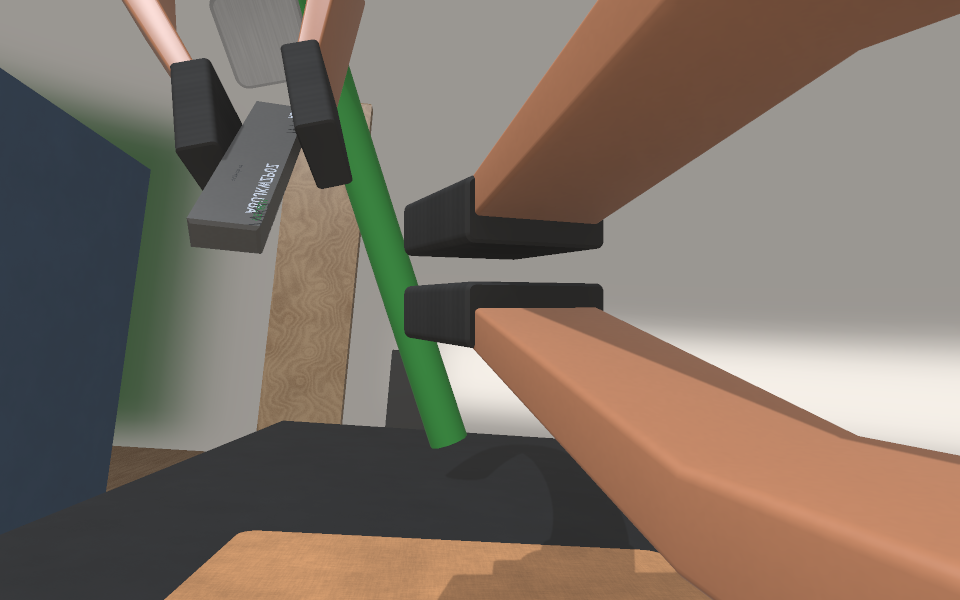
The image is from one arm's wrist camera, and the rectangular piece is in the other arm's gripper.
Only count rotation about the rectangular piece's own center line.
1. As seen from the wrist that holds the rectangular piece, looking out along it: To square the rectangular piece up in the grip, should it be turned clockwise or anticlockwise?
Clockwise
